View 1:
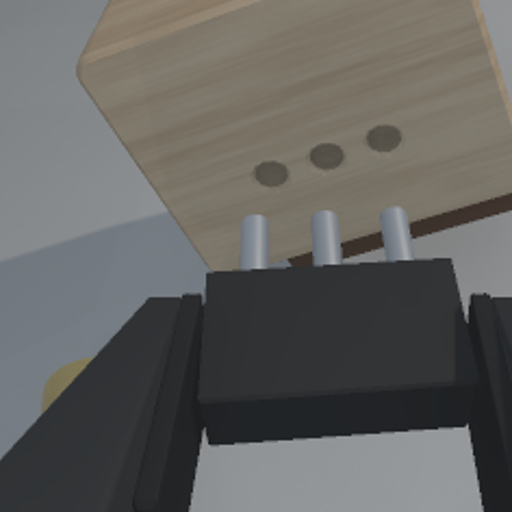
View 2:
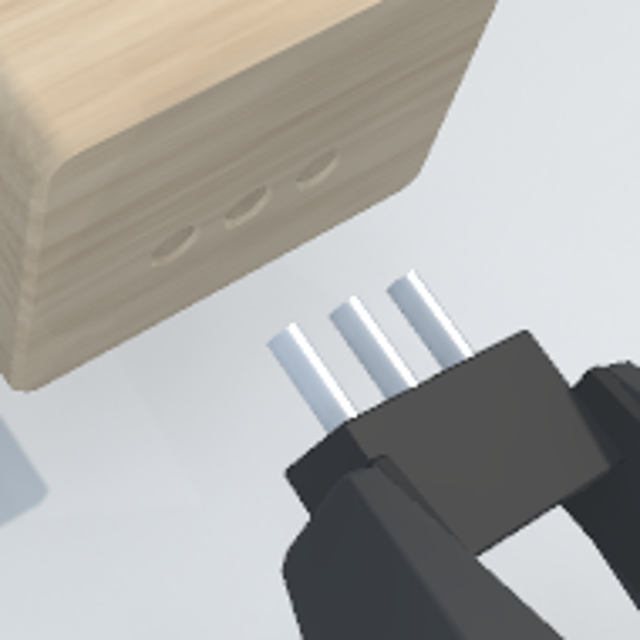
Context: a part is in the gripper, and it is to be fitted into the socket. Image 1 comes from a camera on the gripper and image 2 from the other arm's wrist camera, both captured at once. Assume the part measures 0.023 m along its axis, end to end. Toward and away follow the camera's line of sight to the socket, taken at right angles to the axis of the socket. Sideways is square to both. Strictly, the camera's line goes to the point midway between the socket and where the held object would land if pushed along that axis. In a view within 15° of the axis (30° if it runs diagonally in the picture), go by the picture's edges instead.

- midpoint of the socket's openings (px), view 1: (327, 159)
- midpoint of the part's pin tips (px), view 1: (324, 219)
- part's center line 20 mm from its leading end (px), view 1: (337, 388)
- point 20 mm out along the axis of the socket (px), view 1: (329, 277)
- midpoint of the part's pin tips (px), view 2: (343, 306)
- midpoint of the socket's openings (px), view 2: (248, 206)
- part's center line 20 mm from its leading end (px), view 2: (487, 510)
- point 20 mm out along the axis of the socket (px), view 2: (389, 382)
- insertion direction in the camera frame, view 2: [-0.52, -0.71, 0.48]
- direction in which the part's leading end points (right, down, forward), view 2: [-0.51, -0.78, 0.36]
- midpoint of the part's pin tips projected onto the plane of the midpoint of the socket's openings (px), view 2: (253, 195)
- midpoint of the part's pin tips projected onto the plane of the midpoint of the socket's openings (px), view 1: (323, 149)

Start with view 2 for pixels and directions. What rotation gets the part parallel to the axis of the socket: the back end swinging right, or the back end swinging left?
right

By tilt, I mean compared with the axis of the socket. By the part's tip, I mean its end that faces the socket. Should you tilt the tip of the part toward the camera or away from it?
away

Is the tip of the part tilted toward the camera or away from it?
toward

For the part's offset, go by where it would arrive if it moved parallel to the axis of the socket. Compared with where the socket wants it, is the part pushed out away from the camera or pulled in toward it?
Pulled in

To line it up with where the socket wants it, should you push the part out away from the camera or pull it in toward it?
Push out

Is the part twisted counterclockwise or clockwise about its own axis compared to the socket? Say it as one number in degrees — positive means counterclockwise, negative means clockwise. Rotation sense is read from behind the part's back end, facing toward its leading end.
-21

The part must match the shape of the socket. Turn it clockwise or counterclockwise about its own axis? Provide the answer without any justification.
counterclockwise

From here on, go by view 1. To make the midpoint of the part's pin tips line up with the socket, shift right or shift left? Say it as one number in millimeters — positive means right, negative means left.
0
